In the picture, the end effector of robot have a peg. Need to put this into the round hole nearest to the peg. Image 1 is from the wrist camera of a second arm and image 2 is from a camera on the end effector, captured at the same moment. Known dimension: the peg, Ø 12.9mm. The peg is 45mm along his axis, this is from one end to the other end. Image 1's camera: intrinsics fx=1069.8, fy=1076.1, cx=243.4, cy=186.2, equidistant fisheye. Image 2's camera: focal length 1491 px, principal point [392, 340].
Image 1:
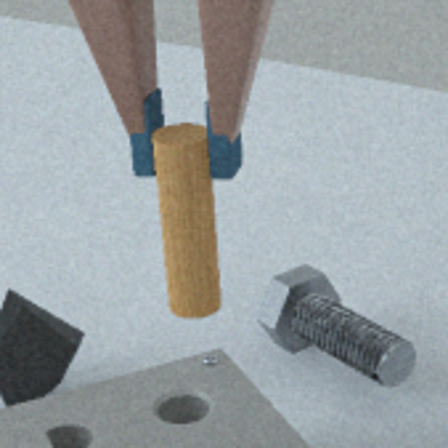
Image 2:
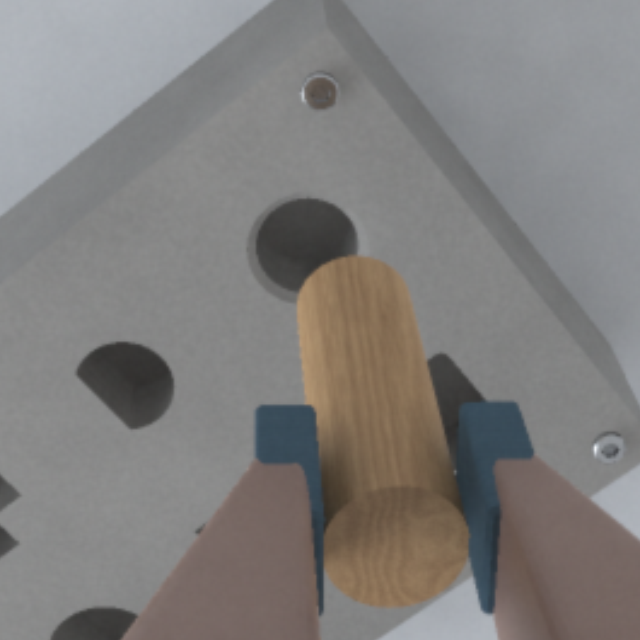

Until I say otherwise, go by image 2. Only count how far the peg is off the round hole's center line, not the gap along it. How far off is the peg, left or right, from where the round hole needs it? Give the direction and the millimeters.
4.7 mm right

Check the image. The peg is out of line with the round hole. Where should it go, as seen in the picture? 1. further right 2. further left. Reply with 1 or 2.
2

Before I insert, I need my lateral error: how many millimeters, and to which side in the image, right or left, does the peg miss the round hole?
4.7 mm, right

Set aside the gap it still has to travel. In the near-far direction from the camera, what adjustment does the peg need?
Move it farther from the camera.

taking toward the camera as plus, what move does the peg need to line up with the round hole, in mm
-3.8 mm

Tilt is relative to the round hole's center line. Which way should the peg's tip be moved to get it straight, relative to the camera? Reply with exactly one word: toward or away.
away

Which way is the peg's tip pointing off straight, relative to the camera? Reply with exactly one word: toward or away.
toward

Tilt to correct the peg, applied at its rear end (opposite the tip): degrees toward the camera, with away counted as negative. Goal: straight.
3°
